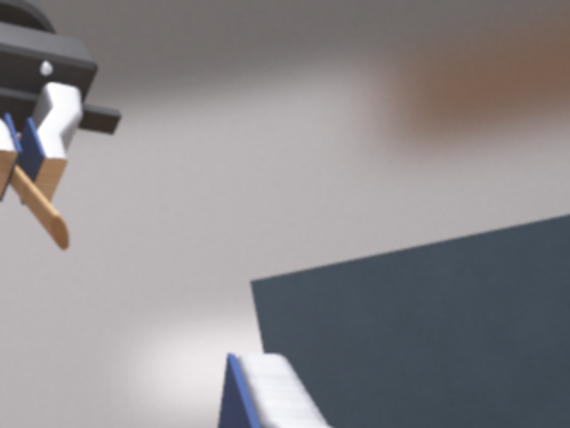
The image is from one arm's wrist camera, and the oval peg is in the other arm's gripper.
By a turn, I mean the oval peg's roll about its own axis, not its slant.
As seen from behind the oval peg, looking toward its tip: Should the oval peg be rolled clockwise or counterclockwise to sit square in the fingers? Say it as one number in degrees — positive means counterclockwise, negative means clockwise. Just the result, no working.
30

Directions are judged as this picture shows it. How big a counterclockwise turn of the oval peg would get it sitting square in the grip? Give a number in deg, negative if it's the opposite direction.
-30

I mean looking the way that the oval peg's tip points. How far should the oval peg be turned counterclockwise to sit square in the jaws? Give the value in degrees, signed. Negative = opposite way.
30
